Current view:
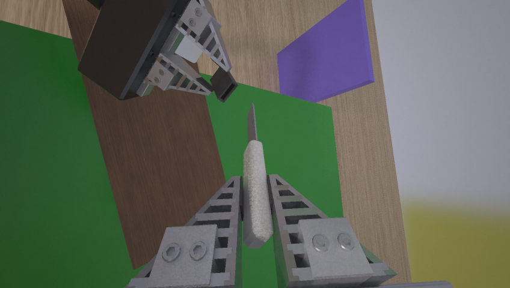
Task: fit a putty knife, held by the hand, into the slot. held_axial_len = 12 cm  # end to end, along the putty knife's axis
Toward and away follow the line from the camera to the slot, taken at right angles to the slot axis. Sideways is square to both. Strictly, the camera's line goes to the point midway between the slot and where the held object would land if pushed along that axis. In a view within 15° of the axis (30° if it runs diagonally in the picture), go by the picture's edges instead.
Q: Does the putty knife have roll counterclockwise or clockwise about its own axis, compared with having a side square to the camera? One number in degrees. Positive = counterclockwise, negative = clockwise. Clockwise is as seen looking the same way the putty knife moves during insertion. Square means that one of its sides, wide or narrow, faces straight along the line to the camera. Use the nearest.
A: -24
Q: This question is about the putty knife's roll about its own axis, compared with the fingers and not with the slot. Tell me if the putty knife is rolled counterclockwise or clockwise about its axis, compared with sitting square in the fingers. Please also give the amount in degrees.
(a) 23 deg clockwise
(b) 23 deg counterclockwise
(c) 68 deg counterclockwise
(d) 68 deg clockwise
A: a
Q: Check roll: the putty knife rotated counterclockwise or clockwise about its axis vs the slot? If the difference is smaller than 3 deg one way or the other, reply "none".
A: Counterclockwise
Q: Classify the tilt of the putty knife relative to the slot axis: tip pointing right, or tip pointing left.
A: Right
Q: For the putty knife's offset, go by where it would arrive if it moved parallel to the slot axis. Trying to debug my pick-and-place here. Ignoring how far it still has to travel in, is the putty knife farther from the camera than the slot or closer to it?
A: Farther
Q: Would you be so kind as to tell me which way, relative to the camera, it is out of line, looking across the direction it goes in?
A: Away from the camera
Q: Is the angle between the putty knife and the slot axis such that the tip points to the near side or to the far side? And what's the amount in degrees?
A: 14 deg to the far side
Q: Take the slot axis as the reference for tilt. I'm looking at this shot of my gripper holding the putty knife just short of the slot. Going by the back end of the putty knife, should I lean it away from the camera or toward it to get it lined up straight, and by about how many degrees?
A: Away from the camera, 14°
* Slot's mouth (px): [227, 92]
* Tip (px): [250, 108]
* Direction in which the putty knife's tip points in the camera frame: [-0.05, -0.63, 0.78]
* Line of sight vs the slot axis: 31 deg
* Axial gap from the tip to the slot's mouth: 4.9 mm
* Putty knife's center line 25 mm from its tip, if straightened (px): [259, 123]
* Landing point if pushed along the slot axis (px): [248, 105]
